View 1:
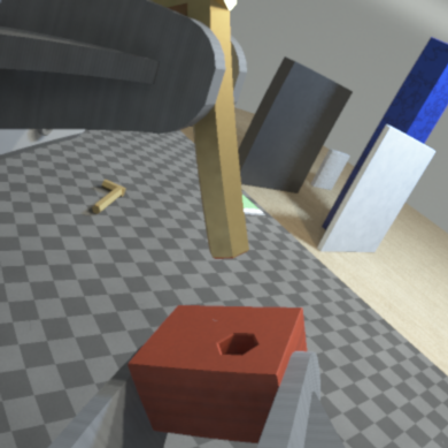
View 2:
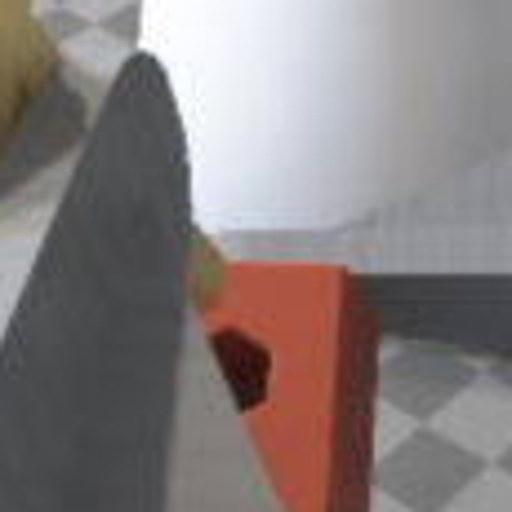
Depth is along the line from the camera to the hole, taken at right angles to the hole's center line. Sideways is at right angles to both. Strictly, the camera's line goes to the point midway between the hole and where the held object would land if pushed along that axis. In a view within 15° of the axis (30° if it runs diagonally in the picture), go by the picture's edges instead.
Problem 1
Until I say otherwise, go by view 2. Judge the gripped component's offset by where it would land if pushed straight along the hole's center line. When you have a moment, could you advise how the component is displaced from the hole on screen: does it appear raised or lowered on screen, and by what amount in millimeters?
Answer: Raised, 2 mm
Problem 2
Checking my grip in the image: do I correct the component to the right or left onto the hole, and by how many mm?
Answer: Left, 1 mm
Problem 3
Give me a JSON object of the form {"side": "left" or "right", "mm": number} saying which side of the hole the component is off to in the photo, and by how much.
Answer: {"side": "right", "mm": 1}
